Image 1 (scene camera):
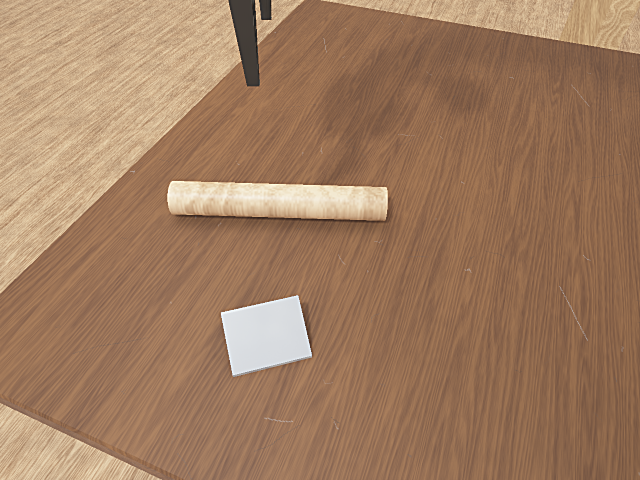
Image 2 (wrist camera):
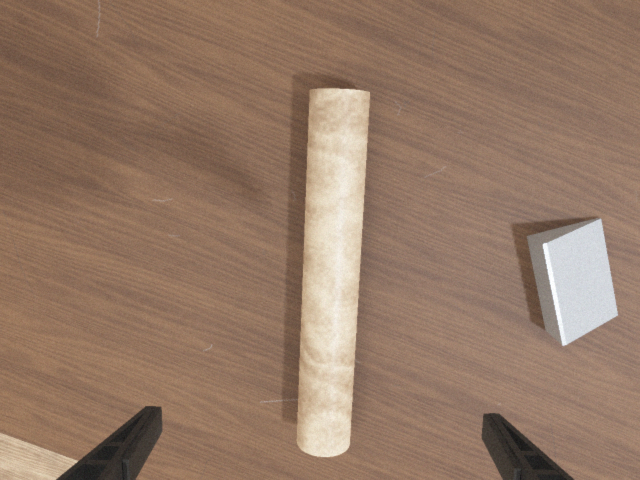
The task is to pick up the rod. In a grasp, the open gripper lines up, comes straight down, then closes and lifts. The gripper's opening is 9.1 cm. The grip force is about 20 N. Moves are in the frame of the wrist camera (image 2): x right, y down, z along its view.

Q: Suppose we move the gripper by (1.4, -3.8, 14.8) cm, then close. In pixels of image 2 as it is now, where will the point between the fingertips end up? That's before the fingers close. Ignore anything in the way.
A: (345, 265)

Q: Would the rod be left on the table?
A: No.

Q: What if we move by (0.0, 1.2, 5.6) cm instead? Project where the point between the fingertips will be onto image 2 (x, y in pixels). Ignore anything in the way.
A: (321, 404)
